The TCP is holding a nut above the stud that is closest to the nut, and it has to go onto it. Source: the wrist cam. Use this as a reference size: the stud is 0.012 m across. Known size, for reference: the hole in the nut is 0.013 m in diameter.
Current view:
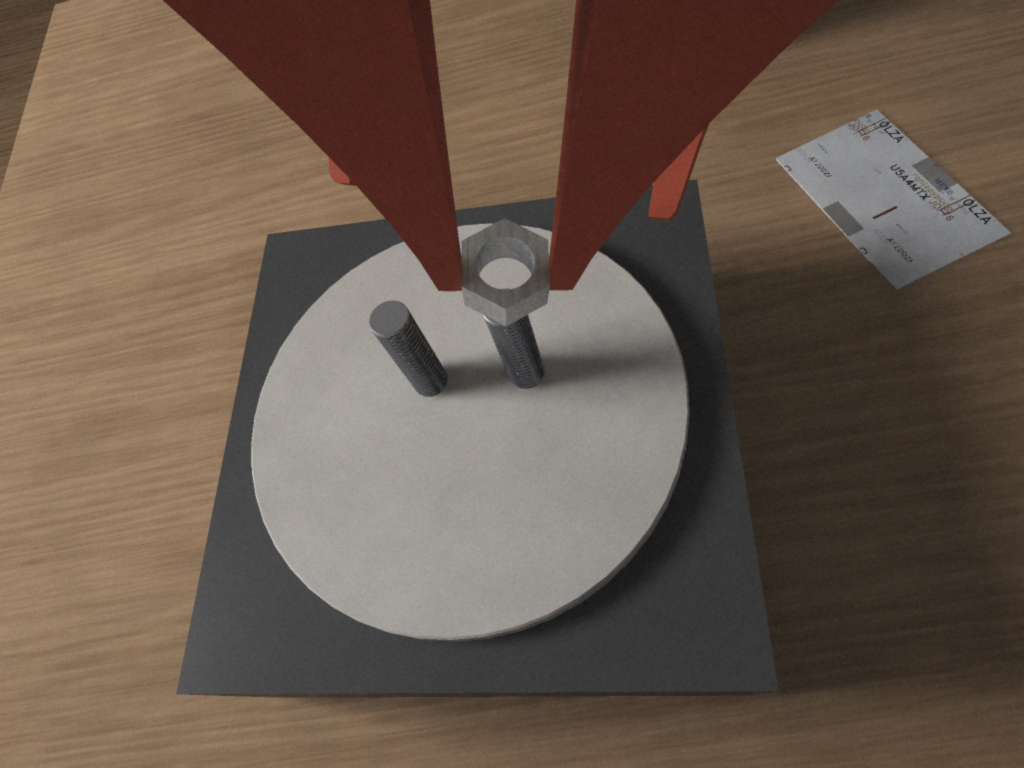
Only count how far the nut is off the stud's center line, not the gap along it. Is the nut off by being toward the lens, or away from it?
Toward the lens, 8 mm.
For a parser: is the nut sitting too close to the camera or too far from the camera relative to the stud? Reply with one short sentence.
It is too close to the camera.
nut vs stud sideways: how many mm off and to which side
3 mm, right
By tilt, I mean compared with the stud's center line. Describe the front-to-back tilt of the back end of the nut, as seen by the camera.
Leaning toward the camera
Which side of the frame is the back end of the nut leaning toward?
Right
